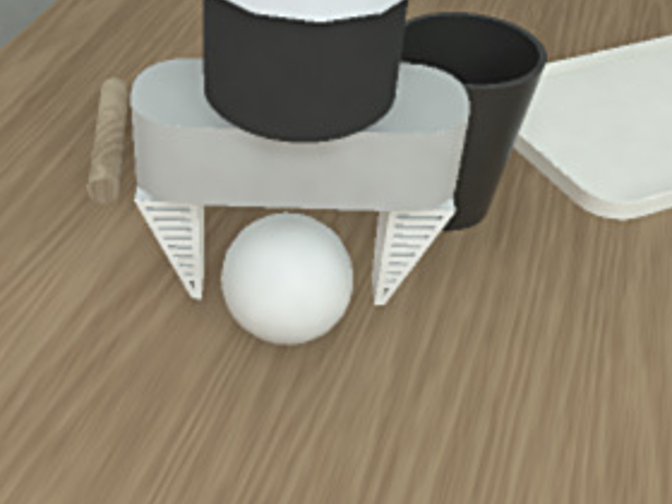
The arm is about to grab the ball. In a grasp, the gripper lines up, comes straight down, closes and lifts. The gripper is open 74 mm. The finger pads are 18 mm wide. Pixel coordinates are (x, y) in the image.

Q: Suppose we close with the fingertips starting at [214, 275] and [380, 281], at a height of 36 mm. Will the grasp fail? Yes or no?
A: No
